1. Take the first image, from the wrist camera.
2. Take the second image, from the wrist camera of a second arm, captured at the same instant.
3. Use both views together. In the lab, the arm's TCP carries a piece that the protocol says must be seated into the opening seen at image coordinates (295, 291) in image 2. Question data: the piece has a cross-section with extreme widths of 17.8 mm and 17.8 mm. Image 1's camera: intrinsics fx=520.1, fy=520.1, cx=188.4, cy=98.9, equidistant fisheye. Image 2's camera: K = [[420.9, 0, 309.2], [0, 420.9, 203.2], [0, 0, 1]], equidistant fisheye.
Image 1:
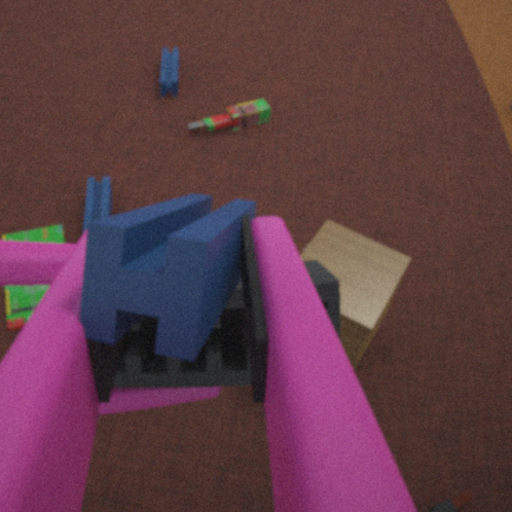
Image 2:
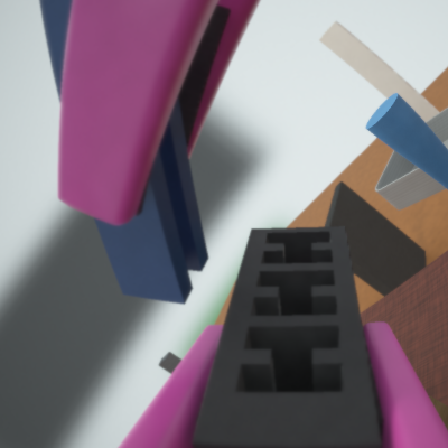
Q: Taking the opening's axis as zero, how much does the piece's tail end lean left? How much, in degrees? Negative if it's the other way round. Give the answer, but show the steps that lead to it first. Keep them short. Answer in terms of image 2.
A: Tip at [166, 276]
20 mm back along its center line: [147, 211]
If it were straight, that would be at [153, 204]
The difference has a component of 4.0 px left
At about 4.05 px/mm, that's 4.0 / 4.05 = 1.0 mm
Its tail end leans asin(1.0 / 20) = 3° that way, so its tip points right
Final answer: 3
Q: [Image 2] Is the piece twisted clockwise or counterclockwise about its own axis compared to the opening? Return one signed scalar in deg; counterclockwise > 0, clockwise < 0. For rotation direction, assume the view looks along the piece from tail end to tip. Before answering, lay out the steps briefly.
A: Across its tip, its midline runs from [138, 272] to [197, 279]
Matched to the opening, that would run from [136, 275] to [199, 276]
So it's rolled about 9° clockwise
Final answer: -9
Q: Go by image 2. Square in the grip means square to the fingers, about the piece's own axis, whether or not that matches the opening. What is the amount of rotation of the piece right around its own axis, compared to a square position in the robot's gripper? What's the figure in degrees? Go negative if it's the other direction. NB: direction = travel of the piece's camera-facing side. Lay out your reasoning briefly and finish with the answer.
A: Across its tip, its midline runs from [138, 272] to [197, 279]
Square in the fingers, that would run from [136, 275] to [198, 276]
So it's rolled about 8° left
Final answer: -8
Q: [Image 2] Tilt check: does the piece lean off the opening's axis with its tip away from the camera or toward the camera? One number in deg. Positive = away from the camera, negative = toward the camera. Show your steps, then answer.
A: If it were straight, the piece would be seen about 61° from end-on
It's seen about 51° from end-on
Its tail end leans 61 - 51 = 10° toward the camera, so its tip points away from the camera
Final answer: 10
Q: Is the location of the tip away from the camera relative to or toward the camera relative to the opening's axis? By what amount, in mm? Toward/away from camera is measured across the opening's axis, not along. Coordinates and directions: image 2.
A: away, 11.5 mm
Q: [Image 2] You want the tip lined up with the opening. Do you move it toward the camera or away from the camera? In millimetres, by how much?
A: toward, 11.5 mm
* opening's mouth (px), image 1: [213, 341]
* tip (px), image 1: [220, 229]
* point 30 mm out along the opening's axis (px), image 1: [213, 382]
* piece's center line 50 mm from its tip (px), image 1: [177, 263]
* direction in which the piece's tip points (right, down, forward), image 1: [0.22, 0.12, 0.97]
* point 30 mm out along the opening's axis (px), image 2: [289, 174]
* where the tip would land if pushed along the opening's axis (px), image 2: [168, 283]
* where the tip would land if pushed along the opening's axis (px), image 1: [220, 228]
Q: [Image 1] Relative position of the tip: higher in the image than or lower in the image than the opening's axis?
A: higher
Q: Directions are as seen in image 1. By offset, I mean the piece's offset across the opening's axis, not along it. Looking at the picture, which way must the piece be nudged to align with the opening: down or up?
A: Down
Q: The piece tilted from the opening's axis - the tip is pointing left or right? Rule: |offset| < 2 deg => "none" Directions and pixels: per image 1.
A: right
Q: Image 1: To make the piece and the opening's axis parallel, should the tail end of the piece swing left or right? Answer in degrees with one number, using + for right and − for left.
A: 10
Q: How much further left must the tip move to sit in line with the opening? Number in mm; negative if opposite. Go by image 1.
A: 1.9
